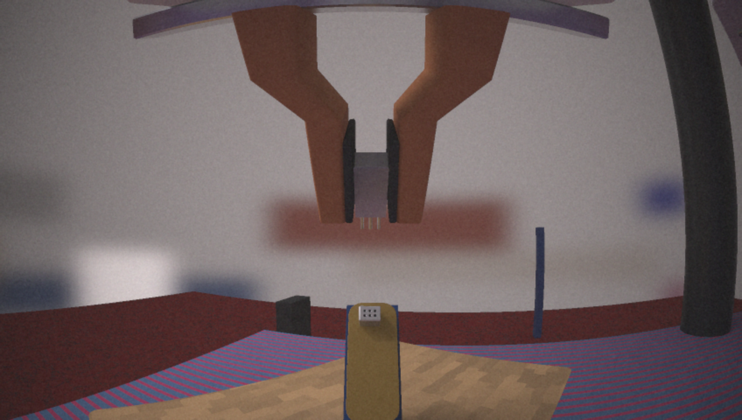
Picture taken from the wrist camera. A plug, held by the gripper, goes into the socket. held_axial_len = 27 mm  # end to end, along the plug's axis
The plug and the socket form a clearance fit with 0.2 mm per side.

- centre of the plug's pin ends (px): (370, 224)
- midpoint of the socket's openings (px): (369, 313)
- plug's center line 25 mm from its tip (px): (371, 164)
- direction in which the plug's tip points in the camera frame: [-0.01, 0.64, 0.76]
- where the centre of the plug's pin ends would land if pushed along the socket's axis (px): (369, 313)
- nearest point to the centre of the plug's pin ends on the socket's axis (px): (370, 224)
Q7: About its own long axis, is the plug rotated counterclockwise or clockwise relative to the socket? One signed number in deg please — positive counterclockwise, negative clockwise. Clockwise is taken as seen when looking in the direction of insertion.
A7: 0
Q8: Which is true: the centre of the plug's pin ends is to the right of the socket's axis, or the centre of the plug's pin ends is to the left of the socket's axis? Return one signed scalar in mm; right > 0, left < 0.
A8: -0.1
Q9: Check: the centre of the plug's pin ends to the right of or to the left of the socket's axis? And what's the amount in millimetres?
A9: left, 0.1 mm
